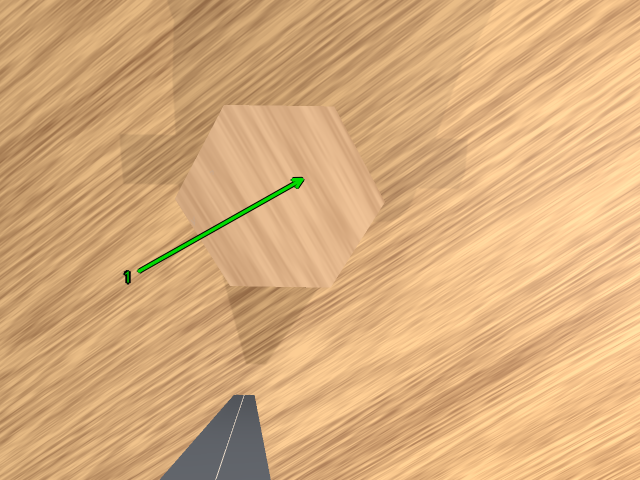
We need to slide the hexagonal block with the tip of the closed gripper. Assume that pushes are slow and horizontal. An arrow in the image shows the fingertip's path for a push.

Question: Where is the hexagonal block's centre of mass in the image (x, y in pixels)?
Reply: (285, 190)
